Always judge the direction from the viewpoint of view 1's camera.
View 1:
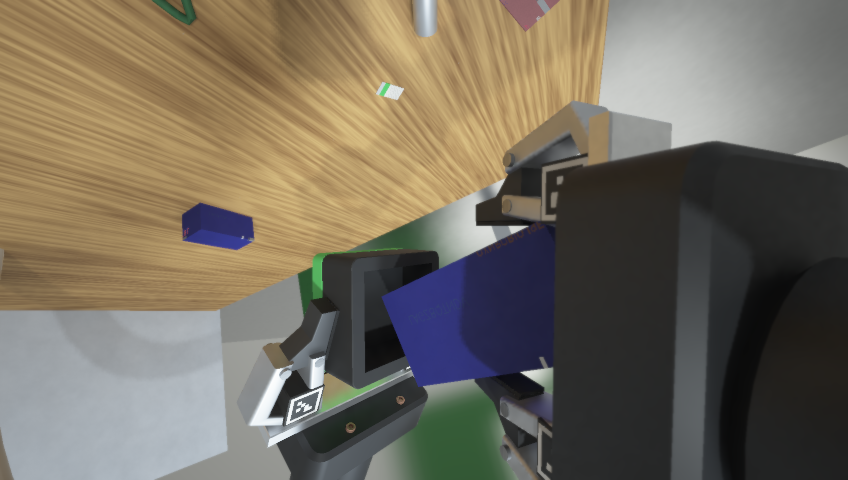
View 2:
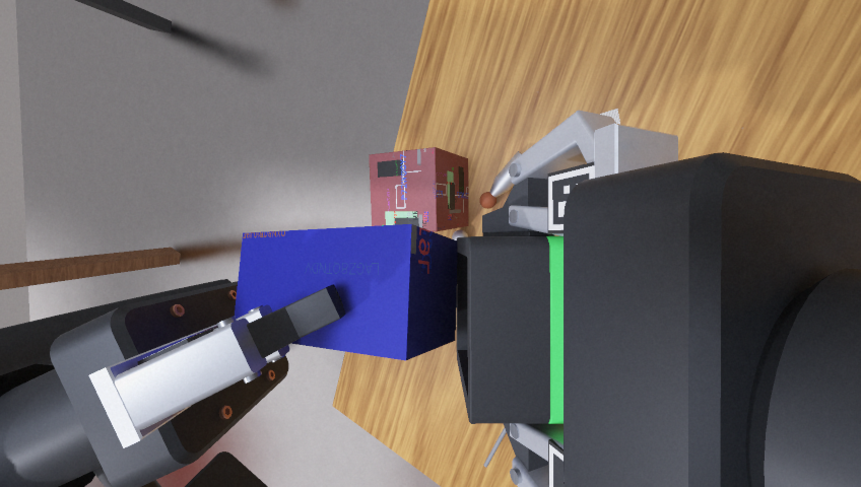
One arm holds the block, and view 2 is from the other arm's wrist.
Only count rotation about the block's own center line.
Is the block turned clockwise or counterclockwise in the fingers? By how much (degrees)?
counterclockwise, 8°
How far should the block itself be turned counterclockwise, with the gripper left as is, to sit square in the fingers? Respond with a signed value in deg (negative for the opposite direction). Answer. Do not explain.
-8
